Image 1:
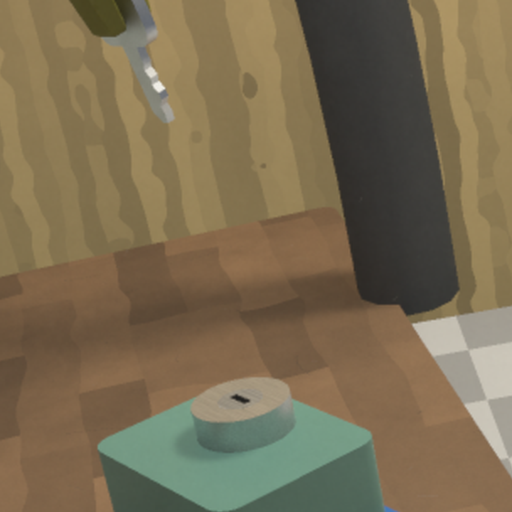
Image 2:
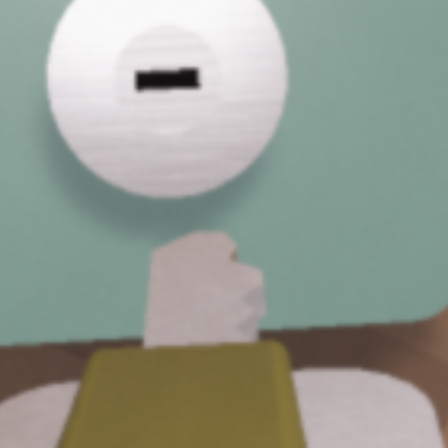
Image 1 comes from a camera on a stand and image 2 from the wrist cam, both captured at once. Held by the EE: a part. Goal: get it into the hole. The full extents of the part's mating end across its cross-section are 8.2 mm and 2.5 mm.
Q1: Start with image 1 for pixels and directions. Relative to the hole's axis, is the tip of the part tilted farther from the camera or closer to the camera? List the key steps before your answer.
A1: If it were straight, the part would be seen about 76° from end-on
It's seen about 74° from end-on
Its rear end leans 76 - 74 = 2° closer to the camera, so its tip points farther from the camera
=> Farther

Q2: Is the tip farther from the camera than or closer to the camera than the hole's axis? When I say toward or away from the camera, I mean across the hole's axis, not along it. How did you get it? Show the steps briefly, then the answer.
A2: Tip at (169, 120), hole at (240, 399)
Gap along the axis ≈ 89.6 mm
Pushed straight in, it lands at (230, 405)
Its miss has a component of 3.9 px closer to the camera
Scale that way ≈ 1.33 px/mm
Offset = 3.9 / 1.33 = 2.9 mm
=> Closer

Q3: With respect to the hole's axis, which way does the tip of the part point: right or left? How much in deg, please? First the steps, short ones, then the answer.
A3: Tip at (169, 120)
20 mm back along its center line: (138, 56)
If it were straight, that would be at (153, 50)
The difference has a component of 15.9 px left
At about 3.64 px/mm, that's 15.9 / 3.64 = 4.4 mm
Its rear end leans asin(4.4 / 20) = 13° that way, so its tip points right
=> Right, 13°
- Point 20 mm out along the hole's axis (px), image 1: (227, 339)
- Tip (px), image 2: (208, 246)
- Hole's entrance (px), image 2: (167, 79)
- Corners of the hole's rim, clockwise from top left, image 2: (134, 70), (199, 66), (201, 88), (135, 92)
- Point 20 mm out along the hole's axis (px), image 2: (171, 95)
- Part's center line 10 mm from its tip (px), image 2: (207, 304)
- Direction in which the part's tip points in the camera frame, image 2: [0.02, -0.44, 0.90]
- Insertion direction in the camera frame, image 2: [-0.04, -0.24, 0.97]
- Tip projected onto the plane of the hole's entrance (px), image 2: (175, 113)

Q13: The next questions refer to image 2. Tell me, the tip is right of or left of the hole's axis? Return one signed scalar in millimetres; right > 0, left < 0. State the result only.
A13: 1.1

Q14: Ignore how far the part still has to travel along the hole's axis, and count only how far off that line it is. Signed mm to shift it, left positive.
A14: 1.1 mm

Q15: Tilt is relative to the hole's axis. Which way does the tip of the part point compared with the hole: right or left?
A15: Right
